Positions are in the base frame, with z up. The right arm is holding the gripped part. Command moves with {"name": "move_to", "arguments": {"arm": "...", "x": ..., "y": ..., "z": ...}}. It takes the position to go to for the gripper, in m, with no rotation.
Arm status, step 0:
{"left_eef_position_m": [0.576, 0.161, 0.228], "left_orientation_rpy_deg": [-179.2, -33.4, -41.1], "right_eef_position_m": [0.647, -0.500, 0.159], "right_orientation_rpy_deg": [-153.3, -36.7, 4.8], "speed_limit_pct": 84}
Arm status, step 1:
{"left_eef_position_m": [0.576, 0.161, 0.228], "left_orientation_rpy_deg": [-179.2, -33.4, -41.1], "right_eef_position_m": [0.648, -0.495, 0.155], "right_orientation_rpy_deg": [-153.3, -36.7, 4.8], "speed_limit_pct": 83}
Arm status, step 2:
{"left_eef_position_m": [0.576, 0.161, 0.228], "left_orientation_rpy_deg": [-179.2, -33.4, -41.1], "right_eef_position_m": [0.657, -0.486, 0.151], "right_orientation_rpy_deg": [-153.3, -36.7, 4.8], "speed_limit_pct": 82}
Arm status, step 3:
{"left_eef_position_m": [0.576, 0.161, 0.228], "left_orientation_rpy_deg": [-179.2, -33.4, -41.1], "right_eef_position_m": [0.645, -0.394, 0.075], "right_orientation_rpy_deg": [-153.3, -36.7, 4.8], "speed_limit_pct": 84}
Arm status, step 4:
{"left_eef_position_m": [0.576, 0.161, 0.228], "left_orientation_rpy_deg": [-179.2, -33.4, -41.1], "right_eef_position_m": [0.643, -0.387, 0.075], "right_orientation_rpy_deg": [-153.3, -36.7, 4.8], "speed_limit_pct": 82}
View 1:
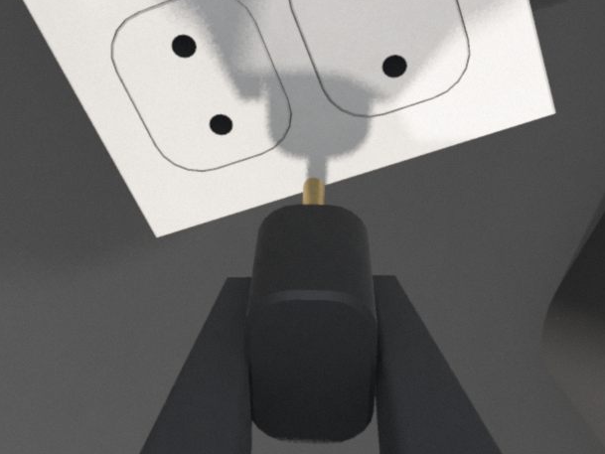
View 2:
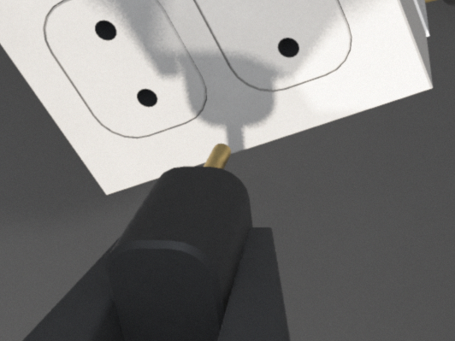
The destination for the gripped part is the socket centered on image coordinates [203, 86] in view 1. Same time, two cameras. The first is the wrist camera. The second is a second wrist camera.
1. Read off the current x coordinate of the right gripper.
0.643

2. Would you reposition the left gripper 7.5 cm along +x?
{"name": "move_to", "arguments": {"arm": "left", "x": 0.651, "y": 0.161, "z": 0.228}}

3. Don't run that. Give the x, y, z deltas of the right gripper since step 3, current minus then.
[-0.002, 0.007, 0.000]

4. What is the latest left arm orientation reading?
[-179.2, -33.4, -41.1]
